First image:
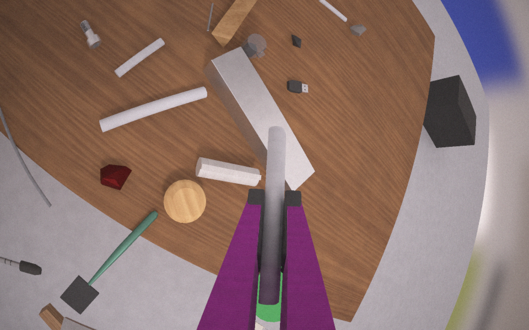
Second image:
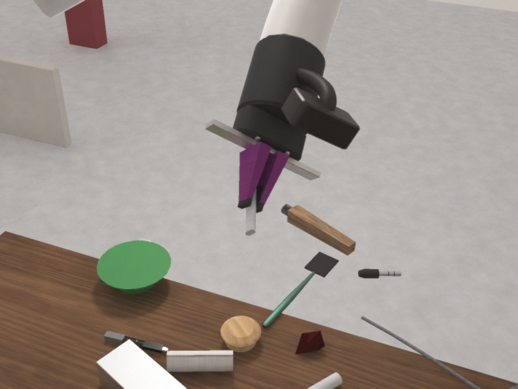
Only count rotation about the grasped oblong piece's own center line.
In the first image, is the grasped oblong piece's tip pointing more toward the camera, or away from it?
away
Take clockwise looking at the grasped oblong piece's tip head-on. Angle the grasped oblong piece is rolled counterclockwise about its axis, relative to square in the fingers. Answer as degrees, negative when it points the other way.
-14
